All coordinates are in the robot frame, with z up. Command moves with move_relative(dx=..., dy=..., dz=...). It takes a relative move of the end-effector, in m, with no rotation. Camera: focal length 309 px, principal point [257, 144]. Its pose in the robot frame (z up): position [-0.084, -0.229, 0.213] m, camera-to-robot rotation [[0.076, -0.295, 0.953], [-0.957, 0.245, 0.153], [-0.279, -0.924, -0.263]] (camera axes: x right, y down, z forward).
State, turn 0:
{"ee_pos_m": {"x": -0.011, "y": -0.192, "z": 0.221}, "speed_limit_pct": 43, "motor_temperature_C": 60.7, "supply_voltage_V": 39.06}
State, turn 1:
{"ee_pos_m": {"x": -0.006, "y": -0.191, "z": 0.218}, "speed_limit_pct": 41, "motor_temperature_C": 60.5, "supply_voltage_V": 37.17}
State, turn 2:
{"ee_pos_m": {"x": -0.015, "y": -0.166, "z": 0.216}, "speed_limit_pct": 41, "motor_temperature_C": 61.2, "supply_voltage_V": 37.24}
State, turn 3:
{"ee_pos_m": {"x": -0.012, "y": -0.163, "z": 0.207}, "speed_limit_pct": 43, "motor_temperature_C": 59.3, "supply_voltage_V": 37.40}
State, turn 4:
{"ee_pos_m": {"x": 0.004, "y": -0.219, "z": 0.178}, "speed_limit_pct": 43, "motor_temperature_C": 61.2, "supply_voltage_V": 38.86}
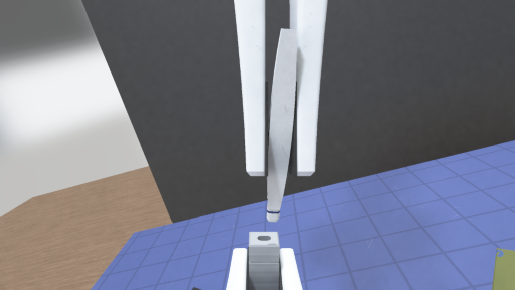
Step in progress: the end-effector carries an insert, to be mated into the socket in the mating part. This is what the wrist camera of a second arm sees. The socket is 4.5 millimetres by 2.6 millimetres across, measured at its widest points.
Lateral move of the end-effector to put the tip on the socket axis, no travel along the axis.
move_relative(dx=-0.002, dy=0.003, dz=0.001)
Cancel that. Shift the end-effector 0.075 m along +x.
move_relative(dx=0.075, dy=0.000, dz=0.000)
